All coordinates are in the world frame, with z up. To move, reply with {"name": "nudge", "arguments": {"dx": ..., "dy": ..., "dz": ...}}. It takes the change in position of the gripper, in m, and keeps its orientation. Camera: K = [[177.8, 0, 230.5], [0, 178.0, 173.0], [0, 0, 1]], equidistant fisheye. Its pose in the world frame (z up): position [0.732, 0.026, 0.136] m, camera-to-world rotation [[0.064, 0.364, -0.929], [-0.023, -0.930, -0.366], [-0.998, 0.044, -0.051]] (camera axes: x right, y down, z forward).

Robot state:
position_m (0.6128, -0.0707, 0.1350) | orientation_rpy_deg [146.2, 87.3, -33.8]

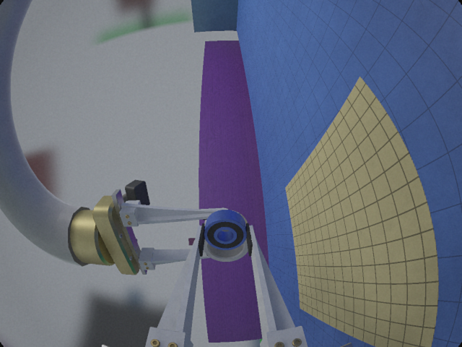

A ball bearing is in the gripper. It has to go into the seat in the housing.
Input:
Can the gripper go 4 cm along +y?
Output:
{"name": "nudge", "arguments": {"dx": 0.0000, "dy": 0.0400, "dz": 0.0000}}
